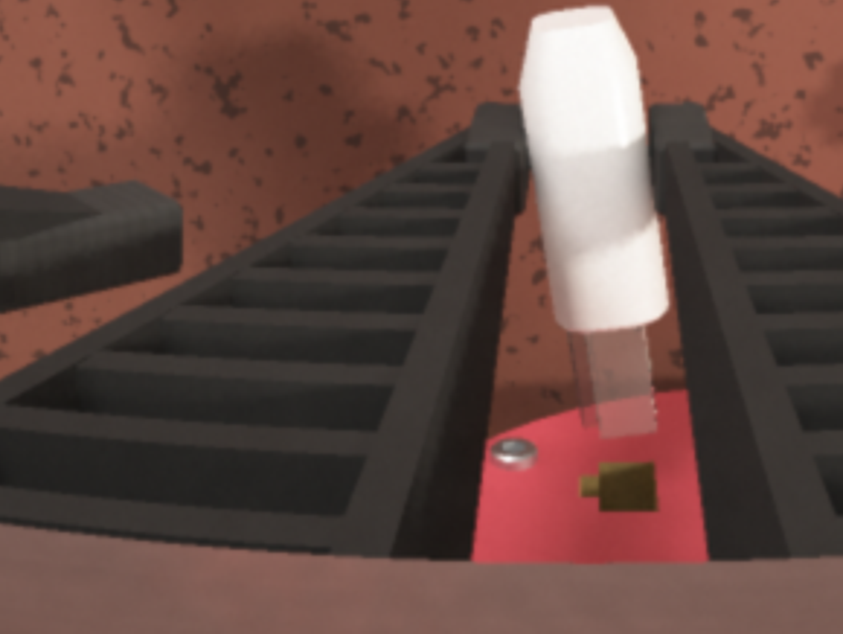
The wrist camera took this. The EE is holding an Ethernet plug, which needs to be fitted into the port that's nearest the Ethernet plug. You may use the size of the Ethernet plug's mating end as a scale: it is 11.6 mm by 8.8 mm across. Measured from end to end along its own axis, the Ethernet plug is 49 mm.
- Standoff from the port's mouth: 9 mm
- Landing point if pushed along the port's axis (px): (627, 477)
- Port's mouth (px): (627, 486)

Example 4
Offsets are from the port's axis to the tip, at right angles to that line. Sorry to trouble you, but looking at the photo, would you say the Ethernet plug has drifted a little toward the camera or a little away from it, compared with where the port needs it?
away

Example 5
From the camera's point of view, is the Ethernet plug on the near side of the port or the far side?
The far side.
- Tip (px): (628, 414)
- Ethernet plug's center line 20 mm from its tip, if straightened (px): (629, 261)
